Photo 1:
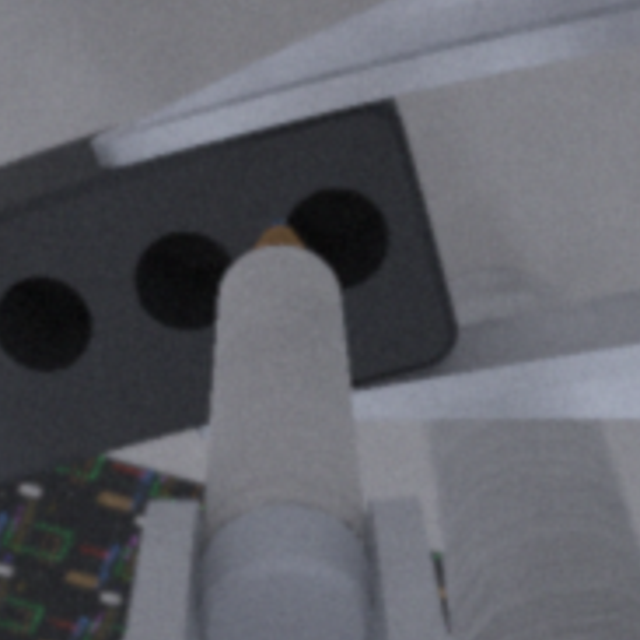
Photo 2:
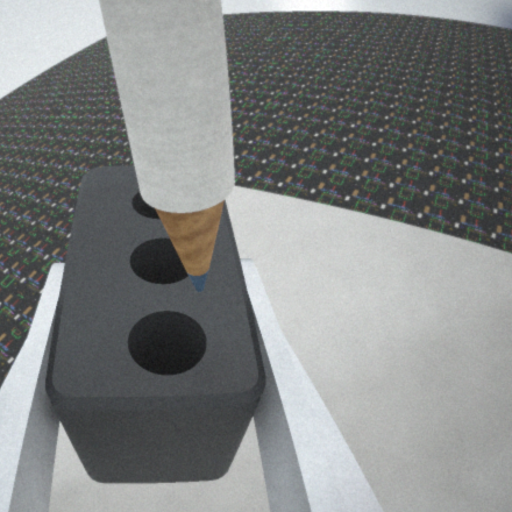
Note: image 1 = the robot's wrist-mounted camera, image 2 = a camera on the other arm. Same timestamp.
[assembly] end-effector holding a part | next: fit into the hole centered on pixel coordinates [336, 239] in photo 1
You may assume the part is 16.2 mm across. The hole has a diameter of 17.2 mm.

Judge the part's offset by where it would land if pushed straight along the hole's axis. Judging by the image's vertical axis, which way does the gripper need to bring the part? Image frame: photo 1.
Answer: Down
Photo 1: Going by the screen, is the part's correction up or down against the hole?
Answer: The correction is down on the screen.
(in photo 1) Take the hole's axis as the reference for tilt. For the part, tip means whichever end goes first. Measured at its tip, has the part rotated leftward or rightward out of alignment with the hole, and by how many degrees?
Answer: Leftward, 3°
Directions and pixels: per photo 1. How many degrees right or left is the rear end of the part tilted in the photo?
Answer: 3° right.
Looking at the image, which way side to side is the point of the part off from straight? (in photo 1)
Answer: Left
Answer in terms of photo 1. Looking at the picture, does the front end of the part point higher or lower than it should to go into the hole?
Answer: higher
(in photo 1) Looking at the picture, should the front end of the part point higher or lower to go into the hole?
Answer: lower
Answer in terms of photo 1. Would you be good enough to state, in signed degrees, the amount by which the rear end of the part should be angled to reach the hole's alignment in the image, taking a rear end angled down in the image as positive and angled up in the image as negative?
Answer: -8°
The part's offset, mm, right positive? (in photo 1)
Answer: -9.0 mm
